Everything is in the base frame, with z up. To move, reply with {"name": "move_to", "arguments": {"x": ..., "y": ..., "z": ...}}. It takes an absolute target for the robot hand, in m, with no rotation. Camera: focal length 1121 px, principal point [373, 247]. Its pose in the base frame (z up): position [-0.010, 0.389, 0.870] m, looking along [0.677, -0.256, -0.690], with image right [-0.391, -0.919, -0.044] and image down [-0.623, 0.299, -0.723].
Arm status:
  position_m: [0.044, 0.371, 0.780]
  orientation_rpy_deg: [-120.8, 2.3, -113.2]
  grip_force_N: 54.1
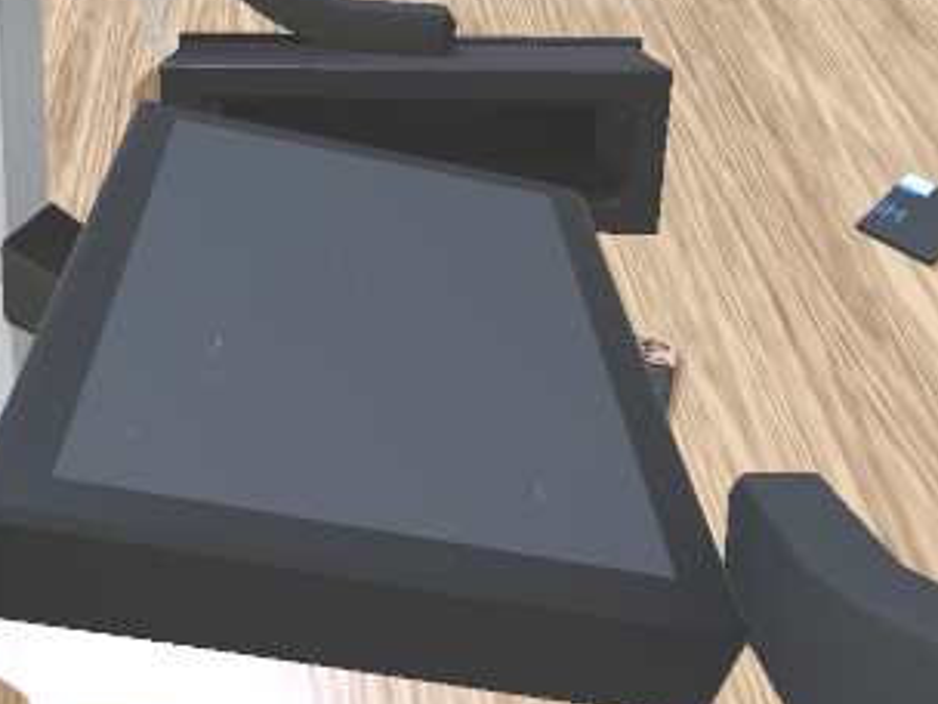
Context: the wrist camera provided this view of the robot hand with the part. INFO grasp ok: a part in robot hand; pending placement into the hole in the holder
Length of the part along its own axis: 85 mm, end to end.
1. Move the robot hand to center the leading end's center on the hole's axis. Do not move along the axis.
{"name": "move_to", "arguments": {"x": 0.041, "y": 0.362, "z": 0.780}}
